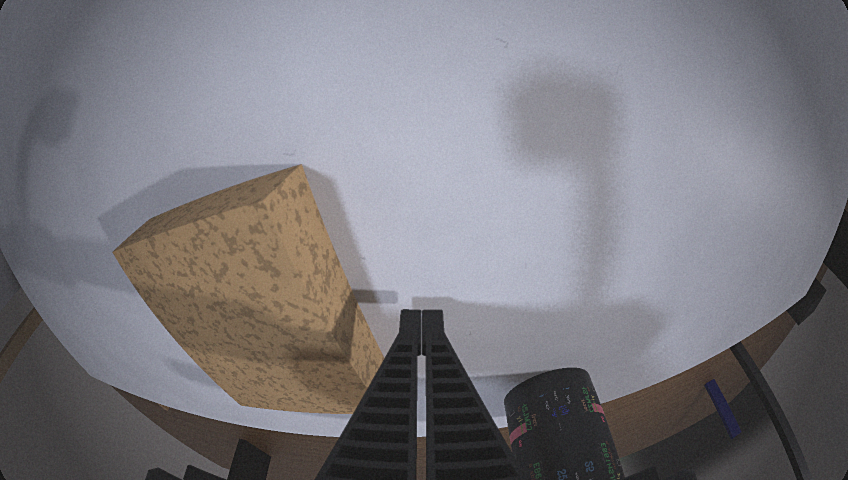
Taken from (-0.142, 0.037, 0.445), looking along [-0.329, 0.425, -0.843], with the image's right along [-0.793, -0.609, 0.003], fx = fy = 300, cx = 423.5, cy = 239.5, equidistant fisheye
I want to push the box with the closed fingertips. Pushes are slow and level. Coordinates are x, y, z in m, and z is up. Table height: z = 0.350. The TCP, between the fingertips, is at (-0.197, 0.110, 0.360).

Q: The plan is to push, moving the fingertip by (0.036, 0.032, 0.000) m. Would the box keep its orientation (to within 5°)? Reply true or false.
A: true

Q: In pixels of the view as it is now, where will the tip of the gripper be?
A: (313, 317)

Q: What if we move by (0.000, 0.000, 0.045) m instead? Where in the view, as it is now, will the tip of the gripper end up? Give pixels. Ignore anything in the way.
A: (421, 416)

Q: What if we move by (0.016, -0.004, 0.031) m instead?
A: (386, 358)

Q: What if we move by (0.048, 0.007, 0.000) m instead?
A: (309, 268)

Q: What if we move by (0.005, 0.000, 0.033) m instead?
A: (410, 380)

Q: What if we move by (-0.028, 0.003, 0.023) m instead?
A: (472, 385)
